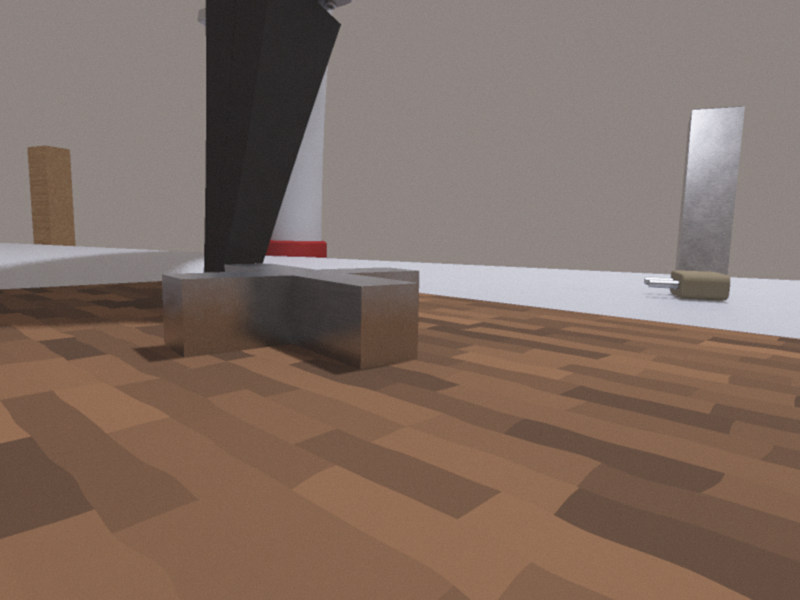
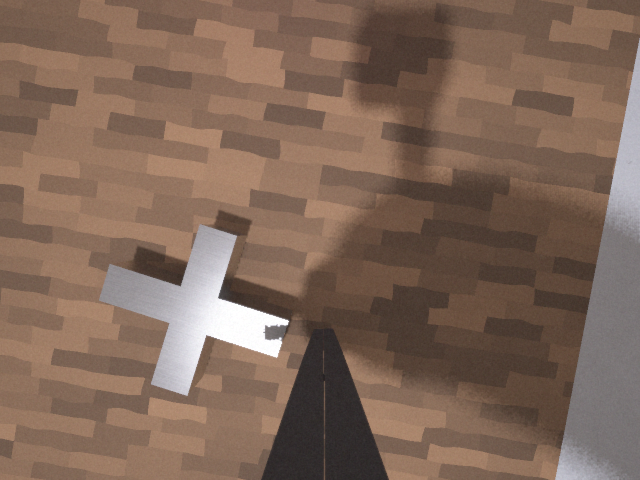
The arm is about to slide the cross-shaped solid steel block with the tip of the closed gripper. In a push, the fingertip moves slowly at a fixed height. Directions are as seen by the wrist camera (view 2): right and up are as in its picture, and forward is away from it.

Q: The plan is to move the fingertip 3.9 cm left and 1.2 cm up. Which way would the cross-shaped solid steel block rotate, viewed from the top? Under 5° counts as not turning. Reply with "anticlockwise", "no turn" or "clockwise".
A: no turn
